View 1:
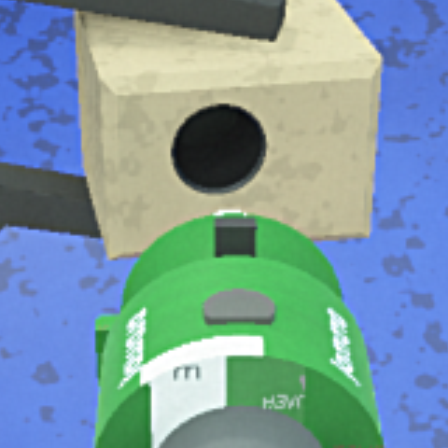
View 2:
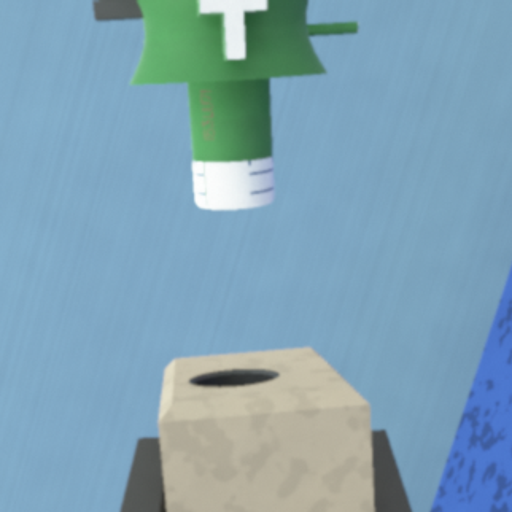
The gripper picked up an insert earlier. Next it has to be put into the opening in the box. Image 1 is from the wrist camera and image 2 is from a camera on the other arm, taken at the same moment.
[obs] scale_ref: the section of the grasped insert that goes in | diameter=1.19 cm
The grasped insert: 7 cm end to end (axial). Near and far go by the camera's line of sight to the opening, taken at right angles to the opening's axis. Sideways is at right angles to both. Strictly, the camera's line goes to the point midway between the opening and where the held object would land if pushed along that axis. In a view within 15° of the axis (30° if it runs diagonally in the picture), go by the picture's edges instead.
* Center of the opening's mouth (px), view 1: (219, 150)
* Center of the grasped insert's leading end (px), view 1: (229, 247)
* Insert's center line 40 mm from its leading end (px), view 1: (236, 415)
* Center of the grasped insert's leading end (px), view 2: (235, 202)
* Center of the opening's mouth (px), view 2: (234, 377)
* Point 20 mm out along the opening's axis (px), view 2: (224, 253)
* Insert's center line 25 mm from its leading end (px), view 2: (225, 20)
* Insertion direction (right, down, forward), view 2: [0.07, 0.97, 0.21]
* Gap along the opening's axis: 27.6 mm
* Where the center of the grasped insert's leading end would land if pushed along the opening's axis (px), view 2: (248, 381)
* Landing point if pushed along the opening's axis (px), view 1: (193, 164)
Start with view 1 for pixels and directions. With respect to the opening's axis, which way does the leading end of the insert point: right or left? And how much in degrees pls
Right, 9°
